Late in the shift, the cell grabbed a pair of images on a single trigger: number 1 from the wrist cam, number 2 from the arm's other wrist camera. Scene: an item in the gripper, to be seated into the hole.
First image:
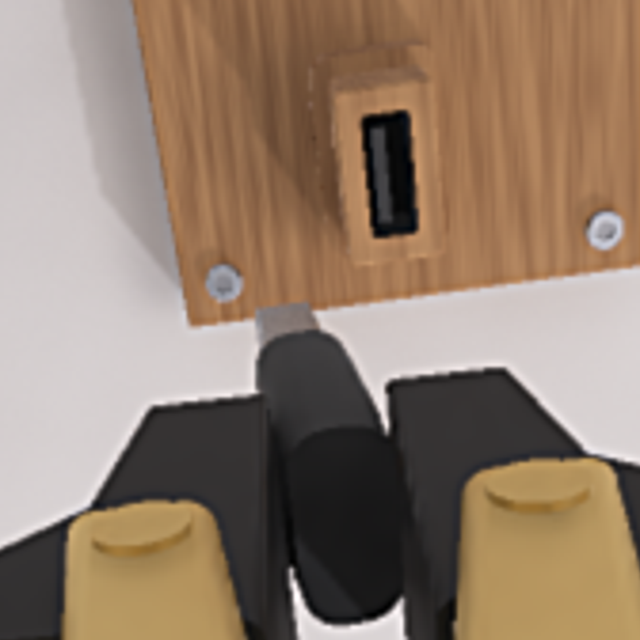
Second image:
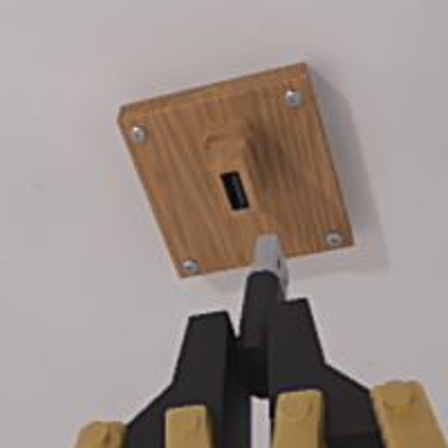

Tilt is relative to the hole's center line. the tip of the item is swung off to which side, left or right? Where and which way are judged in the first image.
left

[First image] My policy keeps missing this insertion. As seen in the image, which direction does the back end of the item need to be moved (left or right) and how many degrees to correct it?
Left, 6 degrees

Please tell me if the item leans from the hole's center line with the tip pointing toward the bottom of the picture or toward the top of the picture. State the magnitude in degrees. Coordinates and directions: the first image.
1° down

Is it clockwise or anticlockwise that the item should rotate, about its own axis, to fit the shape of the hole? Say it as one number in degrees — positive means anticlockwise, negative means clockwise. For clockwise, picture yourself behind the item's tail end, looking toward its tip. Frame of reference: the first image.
1

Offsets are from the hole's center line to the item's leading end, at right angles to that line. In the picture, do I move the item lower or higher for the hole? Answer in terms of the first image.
Move it higher in the picture.

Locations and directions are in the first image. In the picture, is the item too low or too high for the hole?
It's too low in the picture.

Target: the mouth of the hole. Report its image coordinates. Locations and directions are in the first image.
(390, 176)

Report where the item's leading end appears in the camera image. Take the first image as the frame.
(289, 375)

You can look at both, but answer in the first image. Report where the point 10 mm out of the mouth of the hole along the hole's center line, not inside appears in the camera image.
(398, 194)

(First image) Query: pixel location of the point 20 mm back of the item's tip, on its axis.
(321, 461)

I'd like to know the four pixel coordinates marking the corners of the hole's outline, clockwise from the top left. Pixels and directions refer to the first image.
(359, 115), (410, 108), (420, 233), (371, 240)

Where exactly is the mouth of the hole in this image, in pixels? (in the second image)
(235, 191)

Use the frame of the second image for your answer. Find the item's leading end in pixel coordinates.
(273, 255)

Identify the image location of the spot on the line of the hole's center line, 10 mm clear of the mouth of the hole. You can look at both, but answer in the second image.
(234, 213)

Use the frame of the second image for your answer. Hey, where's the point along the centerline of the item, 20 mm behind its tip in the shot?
(265, 324)

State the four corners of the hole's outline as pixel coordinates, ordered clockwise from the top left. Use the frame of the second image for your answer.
(219, 174), (237, 170), (250, 207), (232, 211)

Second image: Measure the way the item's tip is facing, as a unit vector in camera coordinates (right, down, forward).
[0.18, -0.44, 0.88]

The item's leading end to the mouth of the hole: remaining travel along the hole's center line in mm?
38.6 mm

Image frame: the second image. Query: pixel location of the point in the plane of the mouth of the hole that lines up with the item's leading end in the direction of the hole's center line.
(270, 159)

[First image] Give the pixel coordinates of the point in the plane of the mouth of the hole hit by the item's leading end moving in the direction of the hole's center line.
(286, 264)

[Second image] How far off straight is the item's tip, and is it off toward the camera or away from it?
2°, toward the camera

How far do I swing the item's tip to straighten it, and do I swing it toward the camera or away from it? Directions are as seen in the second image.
2°, away from the camera
